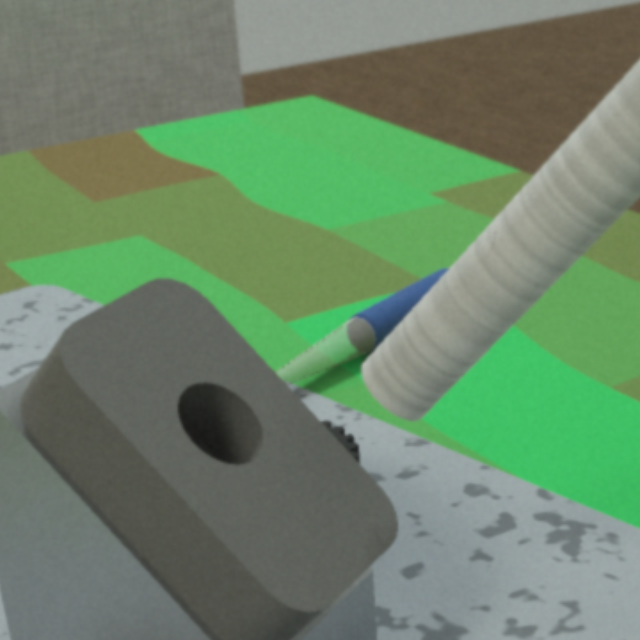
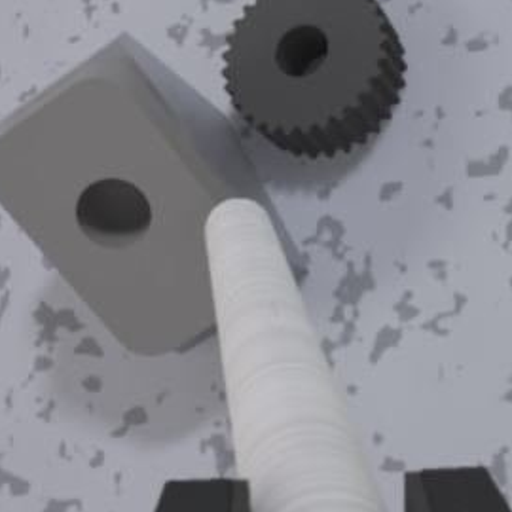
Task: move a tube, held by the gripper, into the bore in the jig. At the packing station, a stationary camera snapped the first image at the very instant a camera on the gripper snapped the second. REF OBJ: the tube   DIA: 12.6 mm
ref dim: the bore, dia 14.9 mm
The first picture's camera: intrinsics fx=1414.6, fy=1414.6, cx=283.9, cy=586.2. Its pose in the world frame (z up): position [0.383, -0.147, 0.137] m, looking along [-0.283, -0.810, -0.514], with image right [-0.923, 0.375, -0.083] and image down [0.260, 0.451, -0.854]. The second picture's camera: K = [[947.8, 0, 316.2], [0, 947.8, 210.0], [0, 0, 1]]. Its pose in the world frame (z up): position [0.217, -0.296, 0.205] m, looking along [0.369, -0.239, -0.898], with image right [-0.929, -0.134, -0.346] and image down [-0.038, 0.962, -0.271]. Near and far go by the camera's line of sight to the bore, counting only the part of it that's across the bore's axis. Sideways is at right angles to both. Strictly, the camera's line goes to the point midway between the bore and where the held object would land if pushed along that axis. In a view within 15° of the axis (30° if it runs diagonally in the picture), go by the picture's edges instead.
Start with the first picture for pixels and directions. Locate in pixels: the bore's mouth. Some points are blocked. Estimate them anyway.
(221, 423)

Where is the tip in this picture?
(393, 389)

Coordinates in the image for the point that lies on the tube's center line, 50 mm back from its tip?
(620, 149)

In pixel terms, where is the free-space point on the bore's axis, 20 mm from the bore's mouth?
(290, 343)

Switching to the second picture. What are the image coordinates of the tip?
(238, 231)

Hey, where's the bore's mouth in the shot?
(113, 213)

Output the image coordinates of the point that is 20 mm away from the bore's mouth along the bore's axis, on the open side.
(96, 252)

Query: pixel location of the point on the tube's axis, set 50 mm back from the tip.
(264, 327)

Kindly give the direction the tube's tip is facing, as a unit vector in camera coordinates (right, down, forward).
[-0.15, -0.24, 0.96]

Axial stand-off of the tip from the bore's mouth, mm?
12.2 mm

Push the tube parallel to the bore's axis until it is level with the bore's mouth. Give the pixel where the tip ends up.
(240, 208)

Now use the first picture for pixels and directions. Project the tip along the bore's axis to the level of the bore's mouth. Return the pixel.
(350, 433)

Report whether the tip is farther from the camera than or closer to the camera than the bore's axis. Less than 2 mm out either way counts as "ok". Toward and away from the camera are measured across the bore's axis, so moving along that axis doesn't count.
Farther

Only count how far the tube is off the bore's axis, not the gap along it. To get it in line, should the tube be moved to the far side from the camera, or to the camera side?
To the camera side, 19.6 mm.

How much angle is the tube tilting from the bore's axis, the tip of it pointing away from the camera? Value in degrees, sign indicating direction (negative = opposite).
-8

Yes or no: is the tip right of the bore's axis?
Yes

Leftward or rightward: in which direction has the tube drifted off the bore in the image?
Rightward

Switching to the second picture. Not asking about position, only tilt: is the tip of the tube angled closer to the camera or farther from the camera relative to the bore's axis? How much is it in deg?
Farther, 7°

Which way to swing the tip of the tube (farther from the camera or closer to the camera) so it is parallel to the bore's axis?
Closer
